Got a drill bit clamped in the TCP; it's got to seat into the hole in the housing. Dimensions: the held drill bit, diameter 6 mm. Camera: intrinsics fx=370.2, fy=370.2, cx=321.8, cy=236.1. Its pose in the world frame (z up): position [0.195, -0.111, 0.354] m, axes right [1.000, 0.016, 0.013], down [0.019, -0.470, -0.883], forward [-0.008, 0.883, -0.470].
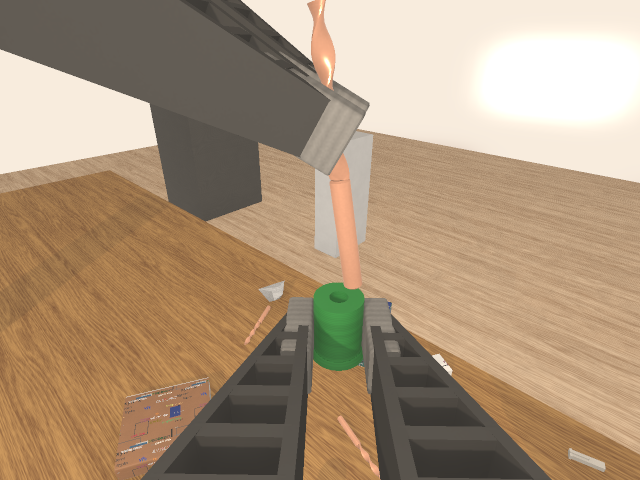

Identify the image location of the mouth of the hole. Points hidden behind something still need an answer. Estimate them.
(338, 296)
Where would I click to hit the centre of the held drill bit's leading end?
(353, 285)
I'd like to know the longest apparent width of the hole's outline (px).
19
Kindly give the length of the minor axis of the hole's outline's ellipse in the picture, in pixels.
12
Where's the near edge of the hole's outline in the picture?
(338, 302)
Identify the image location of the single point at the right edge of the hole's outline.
(348, 297)
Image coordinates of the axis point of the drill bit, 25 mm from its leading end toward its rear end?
(343, 212)
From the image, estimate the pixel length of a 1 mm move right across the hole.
3.0
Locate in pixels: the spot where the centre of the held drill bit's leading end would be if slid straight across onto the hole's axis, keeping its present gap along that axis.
(339, 283)
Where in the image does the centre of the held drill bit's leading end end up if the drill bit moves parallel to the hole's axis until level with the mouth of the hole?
(352, 298)
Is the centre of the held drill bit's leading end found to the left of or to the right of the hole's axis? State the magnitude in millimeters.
4.5 mm right
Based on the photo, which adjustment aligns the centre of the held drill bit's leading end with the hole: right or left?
Left
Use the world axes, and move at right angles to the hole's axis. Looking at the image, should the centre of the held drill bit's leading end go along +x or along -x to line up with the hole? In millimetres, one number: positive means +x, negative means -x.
-4.5
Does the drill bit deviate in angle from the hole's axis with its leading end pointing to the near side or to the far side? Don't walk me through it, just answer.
Near side
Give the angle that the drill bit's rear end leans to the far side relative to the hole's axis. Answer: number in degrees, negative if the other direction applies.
3
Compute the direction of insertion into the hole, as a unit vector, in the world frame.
[0.01, -0.01, -1.00]
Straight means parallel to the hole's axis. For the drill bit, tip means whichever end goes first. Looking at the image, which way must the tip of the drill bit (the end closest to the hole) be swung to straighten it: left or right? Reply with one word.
left
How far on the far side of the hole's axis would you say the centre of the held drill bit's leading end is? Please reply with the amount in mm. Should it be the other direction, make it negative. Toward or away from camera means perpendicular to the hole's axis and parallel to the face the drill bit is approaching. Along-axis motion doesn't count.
-0.5
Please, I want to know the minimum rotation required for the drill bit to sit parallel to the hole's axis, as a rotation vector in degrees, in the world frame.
[4, 8, 0]
